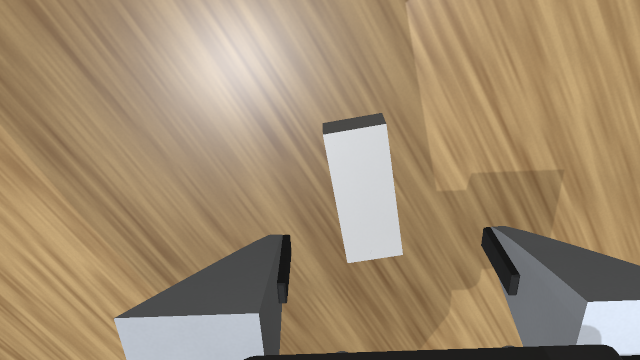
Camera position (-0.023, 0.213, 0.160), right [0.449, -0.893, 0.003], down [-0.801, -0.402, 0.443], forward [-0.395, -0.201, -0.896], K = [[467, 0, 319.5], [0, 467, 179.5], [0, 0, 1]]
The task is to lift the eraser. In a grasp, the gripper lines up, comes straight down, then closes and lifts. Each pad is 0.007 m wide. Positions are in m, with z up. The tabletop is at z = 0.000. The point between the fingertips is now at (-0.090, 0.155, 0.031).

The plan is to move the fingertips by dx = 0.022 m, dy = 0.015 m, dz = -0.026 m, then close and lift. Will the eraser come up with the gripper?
Yes.

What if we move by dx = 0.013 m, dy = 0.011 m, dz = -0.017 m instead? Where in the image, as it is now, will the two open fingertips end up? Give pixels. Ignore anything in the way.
(279, 175) and (460, 168)

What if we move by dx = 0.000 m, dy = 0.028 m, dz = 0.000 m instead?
(212, 210) and (410, 203)
